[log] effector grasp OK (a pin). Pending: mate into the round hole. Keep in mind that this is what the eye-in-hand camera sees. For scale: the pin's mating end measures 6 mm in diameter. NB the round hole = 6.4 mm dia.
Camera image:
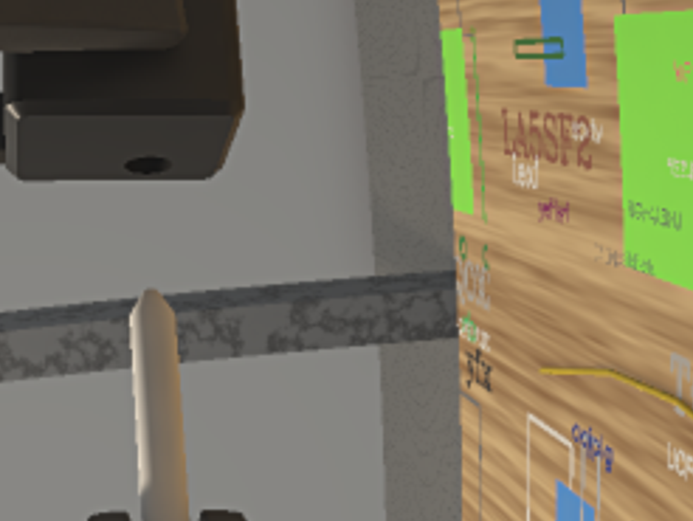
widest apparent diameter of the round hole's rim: 48 px
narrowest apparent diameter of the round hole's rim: 17 px
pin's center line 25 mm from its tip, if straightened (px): [158, 477]
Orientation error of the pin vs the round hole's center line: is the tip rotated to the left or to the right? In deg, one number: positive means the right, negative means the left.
-1
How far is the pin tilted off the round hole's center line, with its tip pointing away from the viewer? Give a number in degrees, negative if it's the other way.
11
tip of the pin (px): [150, 292]
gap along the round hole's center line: 16.5 mm
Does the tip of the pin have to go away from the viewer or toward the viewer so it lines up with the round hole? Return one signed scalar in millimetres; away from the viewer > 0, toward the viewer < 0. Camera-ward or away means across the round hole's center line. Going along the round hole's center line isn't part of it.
-4.3
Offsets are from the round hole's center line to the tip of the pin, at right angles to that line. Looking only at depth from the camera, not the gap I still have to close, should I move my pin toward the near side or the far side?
Toward the near side.
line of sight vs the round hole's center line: 69°
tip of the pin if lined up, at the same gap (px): [154, 283]
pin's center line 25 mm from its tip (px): [162, 468]
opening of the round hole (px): [148, 165]
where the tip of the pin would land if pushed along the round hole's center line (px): [145, 177]
